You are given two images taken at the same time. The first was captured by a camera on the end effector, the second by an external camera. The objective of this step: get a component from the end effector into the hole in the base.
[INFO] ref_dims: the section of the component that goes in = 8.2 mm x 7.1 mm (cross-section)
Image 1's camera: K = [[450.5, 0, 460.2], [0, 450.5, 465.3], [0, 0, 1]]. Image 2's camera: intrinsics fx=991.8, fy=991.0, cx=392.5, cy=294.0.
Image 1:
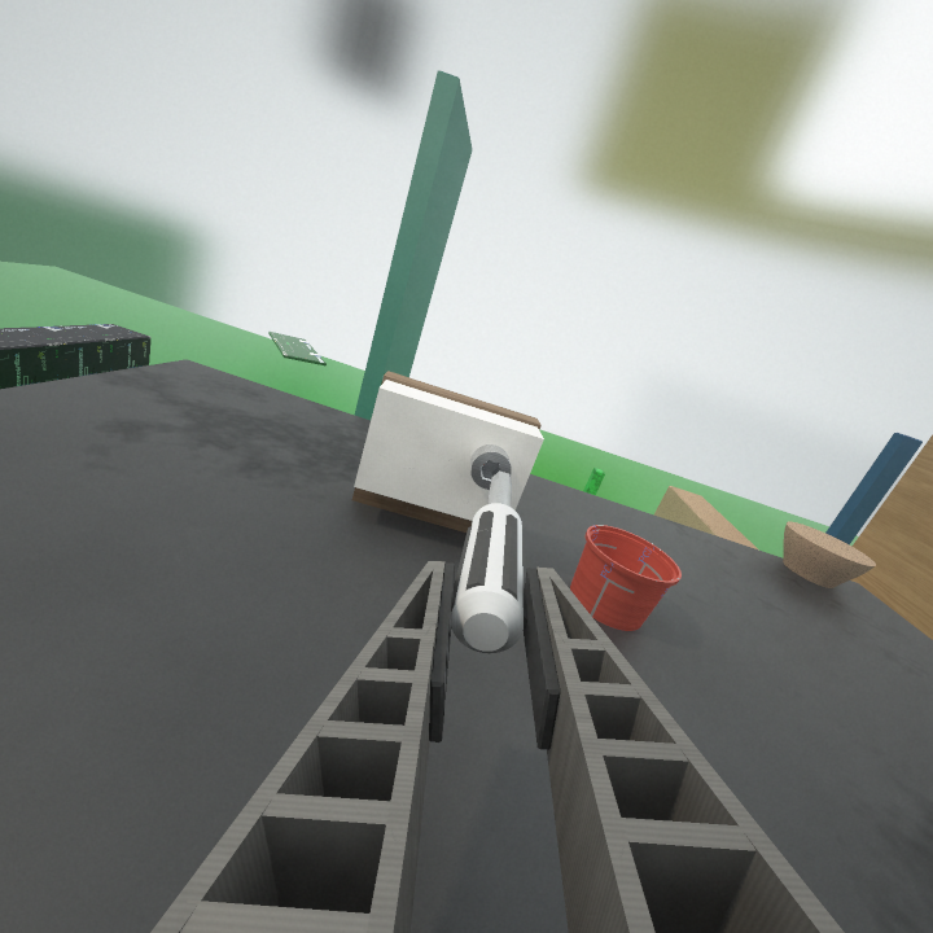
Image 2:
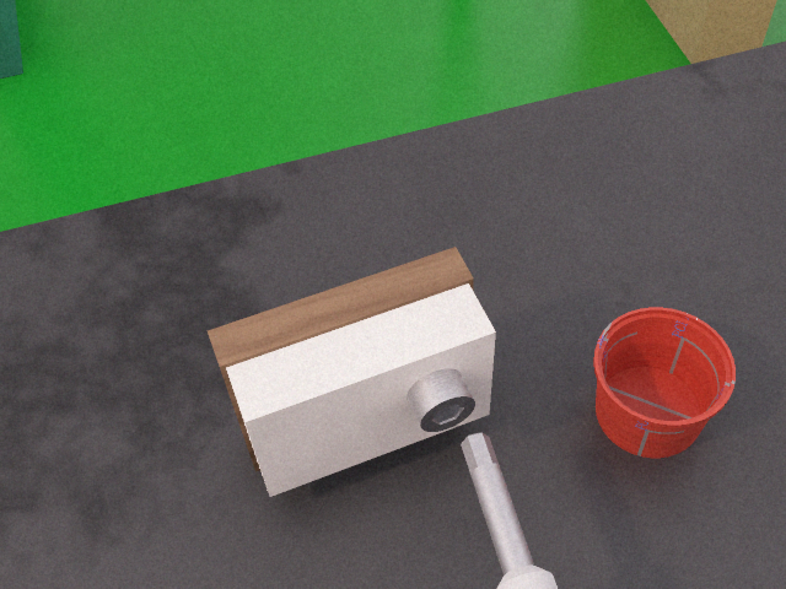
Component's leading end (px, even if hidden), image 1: (501, 480)
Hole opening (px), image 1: (491, 471)
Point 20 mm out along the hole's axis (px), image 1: (494, 490)
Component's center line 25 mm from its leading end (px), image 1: (499, 504)
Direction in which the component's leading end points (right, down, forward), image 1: [0.12, -0.30, 0.95]
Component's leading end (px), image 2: (474, 439)
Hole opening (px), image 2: (448, 414)
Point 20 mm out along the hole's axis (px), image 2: (477, 474)
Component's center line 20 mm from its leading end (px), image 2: (496, 504)
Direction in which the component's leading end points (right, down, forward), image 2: [-0.24, -0.77, 0.59]
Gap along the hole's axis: 10.6 mm
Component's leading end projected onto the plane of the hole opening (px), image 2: (458, 408)
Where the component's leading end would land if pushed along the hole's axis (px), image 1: (499, 470)
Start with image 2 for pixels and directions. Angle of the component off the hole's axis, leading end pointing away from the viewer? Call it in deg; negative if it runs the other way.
+2.5
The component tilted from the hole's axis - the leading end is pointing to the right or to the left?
Right
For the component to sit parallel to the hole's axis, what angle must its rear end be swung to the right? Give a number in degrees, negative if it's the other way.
+7.1
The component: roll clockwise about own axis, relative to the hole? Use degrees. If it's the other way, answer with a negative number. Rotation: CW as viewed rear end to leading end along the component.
-2.1
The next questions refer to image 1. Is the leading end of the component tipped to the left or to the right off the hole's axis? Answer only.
Right
